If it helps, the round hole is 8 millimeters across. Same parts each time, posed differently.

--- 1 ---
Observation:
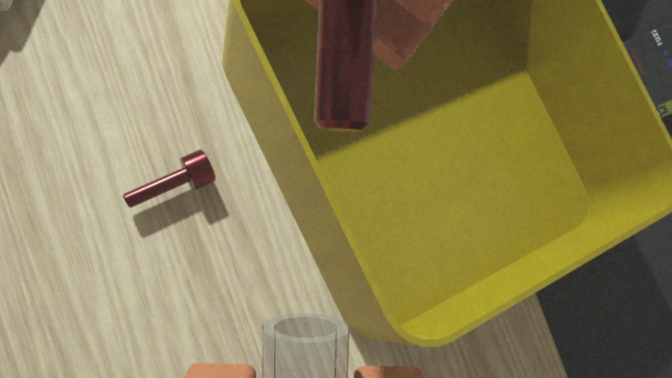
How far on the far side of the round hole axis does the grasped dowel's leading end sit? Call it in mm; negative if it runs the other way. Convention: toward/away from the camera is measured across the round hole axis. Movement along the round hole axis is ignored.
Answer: -1
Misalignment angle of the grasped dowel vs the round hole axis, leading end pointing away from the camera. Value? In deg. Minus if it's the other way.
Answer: 0.6
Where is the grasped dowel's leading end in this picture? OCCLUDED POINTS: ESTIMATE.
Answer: (341, 130)
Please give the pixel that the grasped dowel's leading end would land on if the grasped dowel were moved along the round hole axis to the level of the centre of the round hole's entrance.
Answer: (336, 330)

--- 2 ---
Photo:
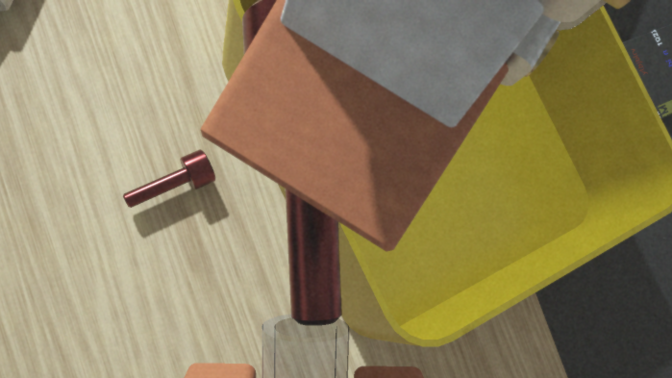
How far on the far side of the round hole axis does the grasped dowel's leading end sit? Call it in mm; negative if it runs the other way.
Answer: 0
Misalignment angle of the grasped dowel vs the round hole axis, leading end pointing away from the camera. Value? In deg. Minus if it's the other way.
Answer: -6.4
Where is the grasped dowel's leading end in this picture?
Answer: (316, 321)
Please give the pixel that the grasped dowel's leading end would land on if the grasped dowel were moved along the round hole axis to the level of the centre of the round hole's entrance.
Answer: (316, 326)

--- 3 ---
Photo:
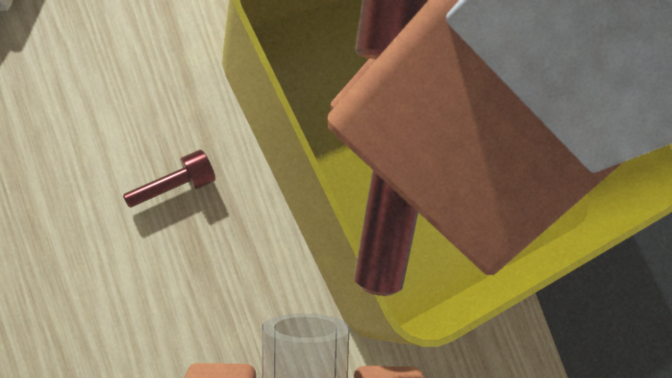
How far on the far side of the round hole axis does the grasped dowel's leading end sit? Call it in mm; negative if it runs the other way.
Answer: 4
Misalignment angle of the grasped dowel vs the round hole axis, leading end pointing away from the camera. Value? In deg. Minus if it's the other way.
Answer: 9.5
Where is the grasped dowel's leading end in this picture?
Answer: (377, 287)
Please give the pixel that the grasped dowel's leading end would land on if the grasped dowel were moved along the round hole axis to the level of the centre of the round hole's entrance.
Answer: (375, 319)

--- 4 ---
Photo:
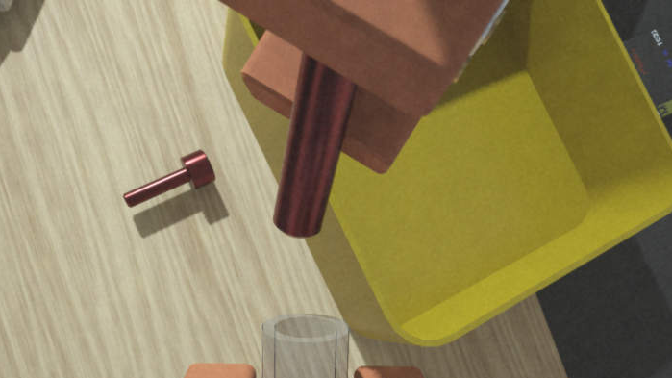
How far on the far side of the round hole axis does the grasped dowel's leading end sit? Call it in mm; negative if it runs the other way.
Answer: 4
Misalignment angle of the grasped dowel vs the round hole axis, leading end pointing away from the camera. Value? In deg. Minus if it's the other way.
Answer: 26.9
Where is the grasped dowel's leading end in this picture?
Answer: (296, 227)
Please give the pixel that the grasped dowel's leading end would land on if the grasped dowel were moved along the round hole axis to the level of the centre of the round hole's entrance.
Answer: (295, 317)

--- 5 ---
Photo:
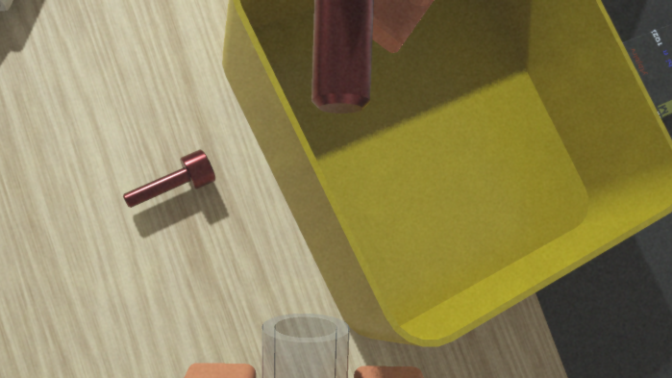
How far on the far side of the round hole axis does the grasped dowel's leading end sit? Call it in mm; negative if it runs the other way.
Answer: -4
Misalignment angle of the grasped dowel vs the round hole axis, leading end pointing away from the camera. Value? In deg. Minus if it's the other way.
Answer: -6.4
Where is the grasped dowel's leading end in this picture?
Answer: (340, 108)
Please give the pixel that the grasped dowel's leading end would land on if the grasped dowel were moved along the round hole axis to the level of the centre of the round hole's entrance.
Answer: (334, 337)

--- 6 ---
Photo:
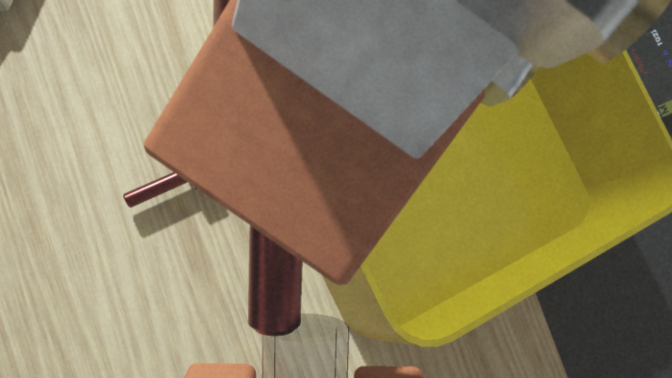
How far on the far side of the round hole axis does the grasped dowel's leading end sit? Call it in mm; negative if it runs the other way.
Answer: -2
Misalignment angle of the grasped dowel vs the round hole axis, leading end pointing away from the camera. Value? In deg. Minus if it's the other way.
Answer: 0.1
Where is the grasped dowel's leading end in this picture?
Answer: (274, 329)
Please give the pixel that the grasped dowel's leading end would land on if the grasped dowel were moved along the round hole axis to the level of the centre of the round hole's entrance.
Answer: (274, 330)

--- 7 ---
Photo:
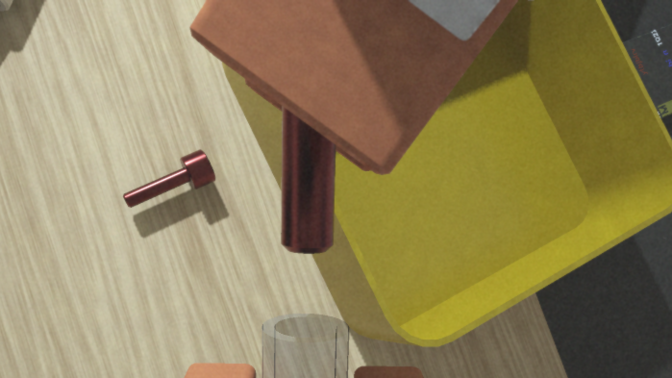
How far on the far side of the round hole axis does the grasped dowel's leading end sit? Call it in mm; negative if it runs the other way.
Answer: 0
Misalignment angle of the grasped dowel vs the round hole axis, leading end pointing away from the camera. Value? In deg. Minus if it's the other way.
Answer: 0.0
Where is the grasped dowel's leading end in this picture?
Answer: (307, 250)
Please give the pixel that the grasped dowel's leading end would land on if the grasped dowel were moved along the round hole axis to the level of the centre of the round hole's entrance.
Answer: (305, 326)

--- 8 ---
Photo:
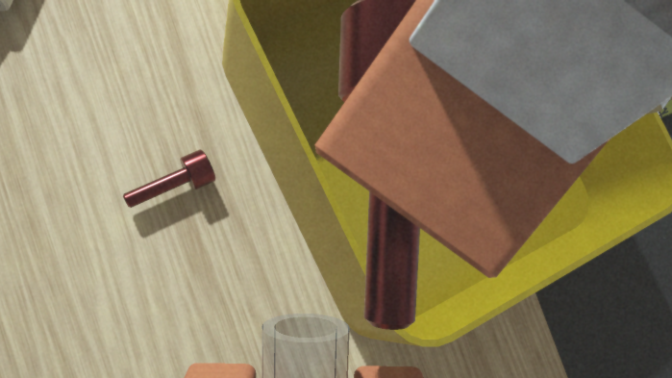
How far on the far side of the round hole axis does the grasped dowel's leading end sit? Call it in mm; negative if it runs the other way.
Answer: 2
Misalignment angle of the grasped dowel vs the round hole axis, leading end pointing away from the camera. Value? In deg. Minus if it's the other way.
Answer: -3.1
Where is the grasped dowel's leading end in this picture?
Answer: (389, 324)
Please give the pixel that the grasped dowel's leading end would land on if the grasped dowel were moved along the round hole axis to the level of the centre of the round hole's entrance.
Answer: (388, 326)
